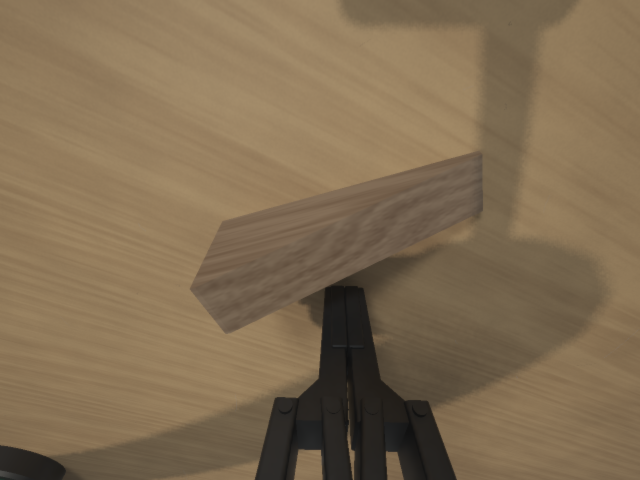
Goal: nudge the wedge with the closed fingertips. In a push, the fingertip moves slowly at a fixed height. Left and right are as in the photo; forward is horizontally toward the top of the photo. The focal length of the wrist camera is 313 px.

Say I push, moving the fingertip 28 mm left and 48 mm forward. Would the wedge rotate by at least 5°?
Yes.
